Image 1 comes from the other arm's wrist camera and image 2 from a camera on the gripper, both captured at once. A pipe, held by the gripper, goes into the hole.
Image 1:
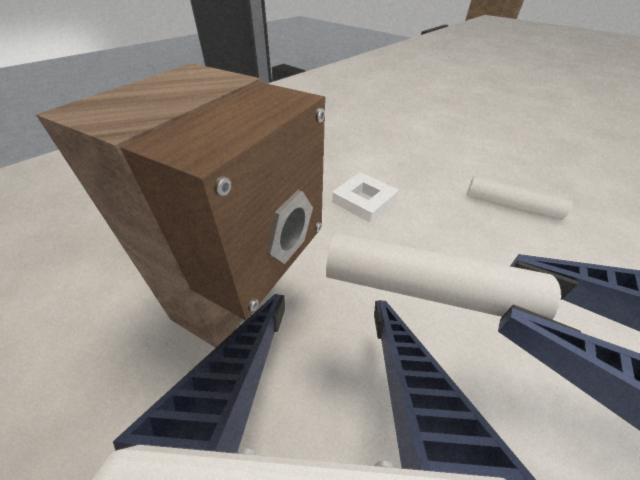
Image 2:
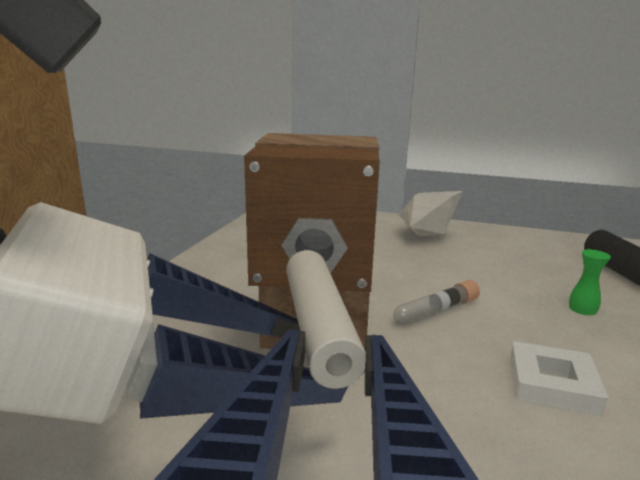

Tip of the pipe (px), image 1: (331, 255)
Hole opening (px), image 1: (293, 229)
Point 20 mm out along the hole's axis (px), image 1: (332, 245)
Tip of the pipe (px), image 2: (306, 269)
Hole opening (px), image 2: (314, 247)
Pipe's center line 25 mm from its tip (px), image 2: (313, 290)
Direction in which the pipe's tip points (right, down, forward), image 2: [-0.16, -0.33, 0.93]
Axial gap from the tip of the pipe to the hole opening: 20.7 mm
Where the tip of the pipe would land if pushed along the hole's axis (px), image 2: (310, 253)
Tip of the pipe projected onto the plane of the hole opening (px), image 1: (291, 238)
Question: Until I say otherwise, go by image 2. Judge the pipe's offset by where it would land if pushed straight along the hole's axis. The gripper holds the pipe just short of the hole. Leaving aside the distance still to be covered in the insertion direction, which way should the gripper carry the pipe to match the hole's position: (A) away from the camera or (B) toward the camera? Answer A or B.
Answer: B
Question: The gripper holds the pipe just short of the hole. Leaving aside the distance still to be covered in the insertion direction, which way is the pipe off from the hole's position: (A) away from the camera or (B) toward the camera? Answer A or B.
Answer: A
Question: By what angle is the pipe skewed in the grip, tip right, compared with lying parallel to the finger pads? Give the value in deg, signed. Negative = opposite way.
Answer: -13
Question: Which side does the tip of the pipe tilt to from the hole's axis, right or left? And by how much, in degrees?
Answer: 13° left
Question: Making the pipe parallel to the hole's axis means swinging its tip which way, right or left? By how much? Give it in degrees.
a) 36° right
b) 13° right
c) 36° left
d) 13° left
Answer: b
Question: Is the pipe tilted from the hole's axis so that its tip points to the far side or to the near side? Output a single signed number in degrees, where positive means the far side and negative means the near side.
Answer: +4
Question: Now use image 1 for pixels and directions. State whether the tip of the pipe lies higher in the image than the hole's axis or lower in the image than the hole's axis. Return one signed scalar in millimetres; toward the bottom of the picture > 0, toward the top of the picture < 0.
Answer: +4.1
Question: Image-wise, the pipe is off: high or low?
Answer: Low
